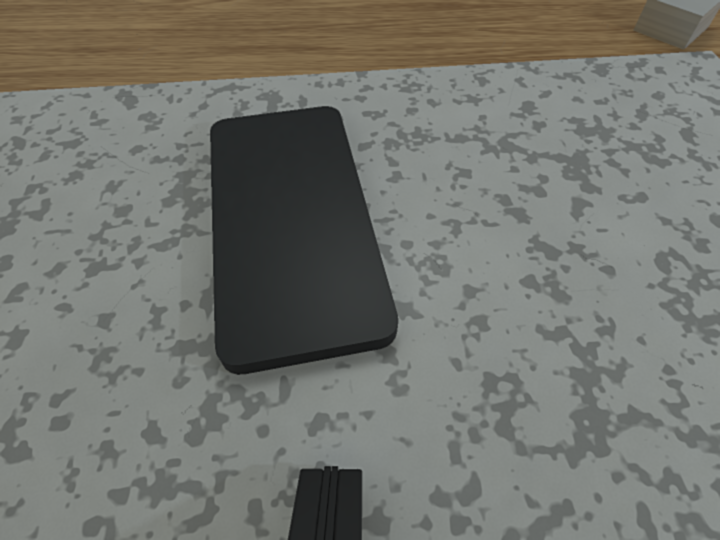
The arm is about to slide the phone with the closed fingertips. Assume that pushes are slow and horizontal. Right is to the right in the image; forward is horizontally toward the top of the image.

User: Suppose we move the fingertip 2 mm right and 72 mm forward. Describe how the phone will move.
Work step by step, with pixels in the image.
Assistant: The push goes from (331, 479) to (343, 285).
In the image, it goes mostly up.
The center of mass is at (290, 215).
The push's line passes right of the center of mass.
Pushing up, right of the center of mass, turns it counterclockwise.
Answer: It slides, and turns counterclockwise by about 5° (seen from above).
